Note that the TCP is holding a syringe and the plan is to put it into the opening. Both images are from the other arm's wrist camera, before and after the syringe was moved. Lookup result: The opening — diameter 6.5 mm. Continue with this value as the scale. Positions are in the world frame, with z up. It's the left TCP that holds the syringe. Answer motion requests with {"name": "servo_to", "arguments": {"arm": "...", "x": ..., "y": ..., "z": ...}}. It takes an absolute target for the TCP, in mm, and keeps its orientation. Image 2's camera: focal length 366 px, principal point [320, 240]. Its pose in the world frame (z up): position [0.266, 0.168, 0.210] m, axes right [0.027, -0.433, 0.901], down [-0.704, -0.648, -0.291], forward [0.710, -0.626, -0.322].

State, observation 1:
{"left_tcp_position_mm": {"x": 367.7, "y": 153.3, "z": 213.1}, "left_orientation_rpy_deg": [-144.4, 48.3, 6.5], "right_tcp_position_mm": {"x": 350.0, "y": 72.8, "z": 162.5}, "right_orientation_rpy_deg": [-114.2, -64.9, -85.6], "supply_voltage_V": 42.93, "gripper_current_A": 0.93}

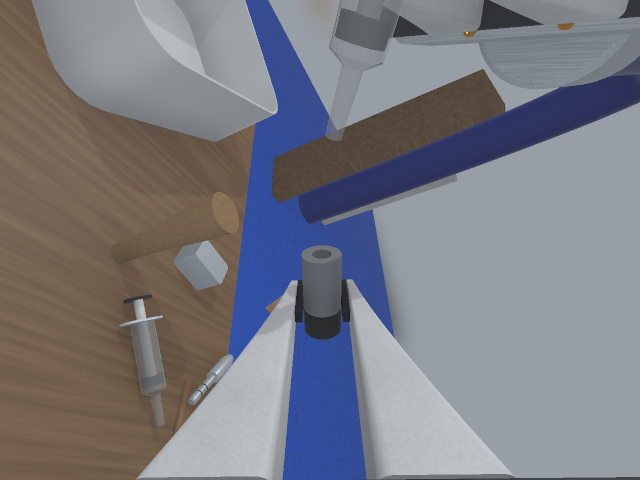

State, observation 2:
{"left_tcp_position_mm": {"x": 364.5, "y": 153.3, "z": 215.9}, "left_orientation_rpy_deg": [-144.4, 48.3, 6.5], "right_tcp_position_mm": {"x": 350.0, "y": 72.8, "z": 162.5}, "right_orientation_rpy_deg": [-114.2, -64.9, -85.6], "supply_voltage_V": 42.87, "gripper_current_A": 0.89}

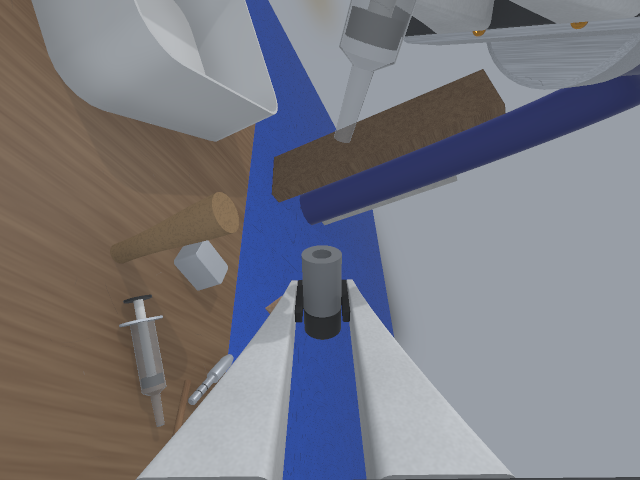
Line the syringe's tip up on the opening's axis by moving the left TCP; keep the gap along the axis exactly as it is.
{"name": "servo_to", "arguments": {"arm": "left", "x": 364.5, "y": 155.8, "z": 210.3}}
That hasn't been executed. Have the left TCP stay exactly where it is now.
{"name": "servo_to", "arguments": {"arm": "left", "x": 364.5, "y": 153.3, "z": 215.9}}
